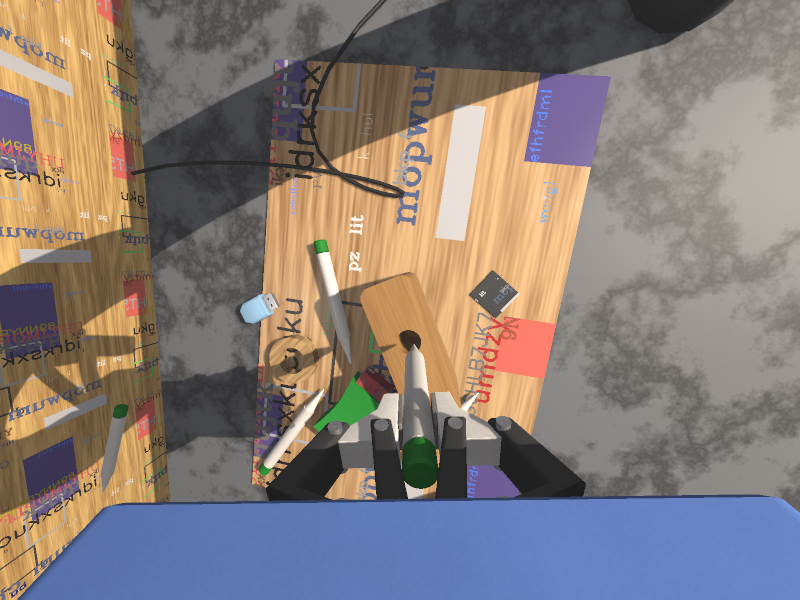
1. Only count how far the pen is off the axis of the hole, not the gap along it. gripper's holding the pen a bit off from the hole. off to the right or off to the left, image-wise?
to the right
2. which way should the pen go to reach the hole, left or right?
left
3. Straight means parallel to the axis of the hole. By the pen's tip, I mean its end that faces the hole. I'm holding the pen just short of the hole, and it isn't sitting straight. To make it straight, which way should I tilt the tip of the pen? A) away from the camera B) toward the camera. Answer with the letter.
A
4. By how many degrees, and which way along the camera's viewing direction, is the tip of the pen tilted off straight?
2° toward the camera
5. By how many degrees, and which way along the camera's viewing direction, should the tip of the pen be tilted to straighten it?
2° away from the camera
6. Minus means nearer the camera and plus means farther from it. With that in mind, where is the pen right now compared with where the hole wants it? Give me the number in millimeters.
-3.0 mm
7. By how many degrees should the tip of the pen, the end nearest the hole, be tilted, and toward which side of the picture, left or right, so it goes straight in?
6° to the right
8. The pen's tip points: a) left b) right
a
